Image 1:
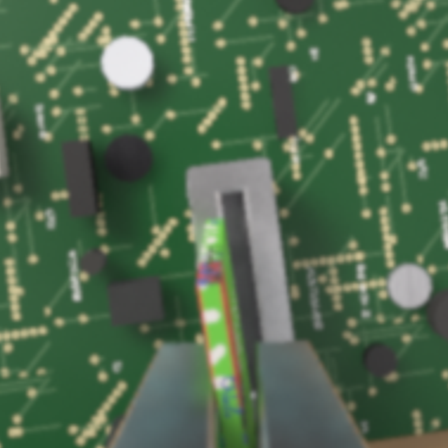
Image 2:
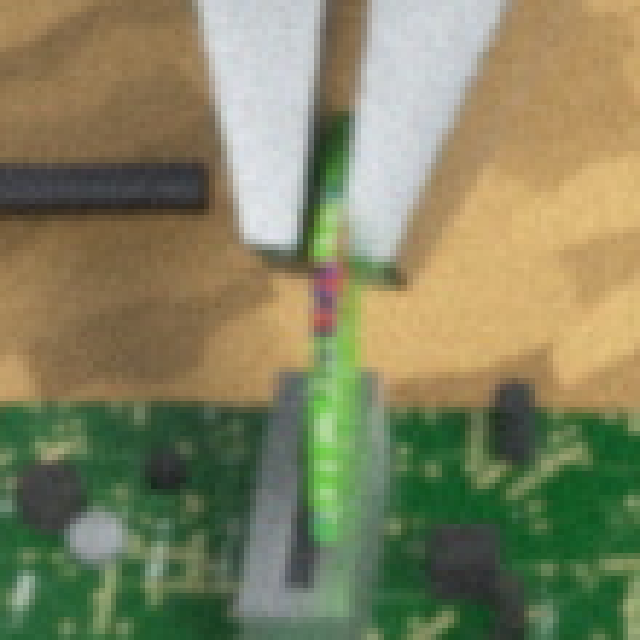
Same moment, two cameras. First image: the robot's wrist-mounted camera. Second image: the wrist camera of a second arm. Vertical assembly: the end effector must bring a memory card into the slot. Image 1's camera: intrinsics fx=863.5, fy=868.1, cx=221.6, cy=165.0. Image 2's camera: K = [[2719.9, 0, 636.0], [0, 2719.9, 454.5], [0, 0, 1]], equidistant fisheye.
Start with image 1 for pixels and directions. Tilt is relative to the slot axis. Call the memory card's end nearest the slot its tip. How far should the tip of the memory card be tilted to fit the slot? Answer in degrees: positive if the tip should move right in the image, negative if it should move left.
-3°

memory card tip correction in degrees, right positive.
-3

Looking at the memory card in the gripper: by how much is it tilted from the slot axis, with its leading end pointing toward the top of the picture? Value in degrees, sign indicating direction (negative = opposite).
7

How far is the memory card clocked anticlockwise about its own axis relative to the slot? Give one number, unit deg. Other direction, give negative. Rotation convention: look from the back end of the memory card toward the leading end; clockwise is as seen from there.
1

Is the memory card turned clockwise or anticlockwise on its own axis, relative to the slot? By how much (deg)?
anticlockwise, 1 degree

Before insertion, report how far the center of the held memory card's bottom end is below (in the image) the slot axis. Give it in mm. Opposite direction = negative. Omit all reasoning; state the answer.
2.5

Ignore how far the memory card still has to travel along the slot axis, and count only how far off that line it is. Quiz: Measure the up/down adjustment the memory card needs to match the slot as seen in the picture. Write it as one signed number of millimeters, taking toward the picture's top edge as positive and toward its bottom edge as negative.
+2.5 mm

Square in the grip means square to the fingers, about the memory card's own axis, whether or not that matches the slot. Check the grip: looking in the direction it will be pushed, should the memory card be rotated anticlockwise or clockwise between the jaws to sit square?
It should be rotated clockwise between the jaws.

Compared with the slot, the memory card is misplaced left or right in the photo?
Left

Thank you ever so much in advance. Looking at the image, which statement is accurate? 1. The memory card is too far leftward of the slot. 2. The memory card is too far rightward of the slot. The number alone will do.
1
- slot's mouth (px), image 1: (244, 292)
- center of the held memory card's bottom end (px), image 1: (230, 314)
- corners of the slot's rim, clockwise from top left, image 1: (219, 193), (243, 190), (270, 390), (246, 394)
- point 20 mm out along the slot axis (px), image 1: (260, 316)
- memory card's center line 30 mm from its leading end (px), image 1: (230, 410)
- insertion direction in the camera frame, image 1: [-0.05, 0.02, 1.00]
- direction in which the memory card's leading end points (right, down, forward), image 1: [0.01, -0.11, 0.99]
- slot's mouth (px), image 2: (311, 487)
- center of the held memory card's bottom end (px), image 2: (336, 459)
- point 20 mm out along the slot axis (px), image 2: (290, 336)
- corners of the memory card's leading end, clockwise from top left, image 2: (336, 381), (357, 382), (335, 542), (313, 541)
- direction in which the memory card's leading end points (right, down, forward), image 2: [-0.07, 0.77, 0.63]
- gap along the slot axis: 1.6 mm
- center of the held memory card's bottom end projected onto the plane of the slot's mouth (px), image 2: (337, 470)
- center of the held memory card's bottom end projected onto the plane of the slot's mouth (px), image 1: (229, 313)

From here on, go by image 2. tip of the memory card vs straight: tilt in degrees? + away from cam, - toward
-6°

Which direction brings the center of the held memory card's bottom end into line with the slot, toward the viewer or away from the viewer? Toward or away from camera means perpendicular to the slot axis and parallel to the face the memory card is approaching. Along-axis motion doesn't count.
toward

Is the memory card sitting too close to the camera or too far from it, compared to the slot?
Too far
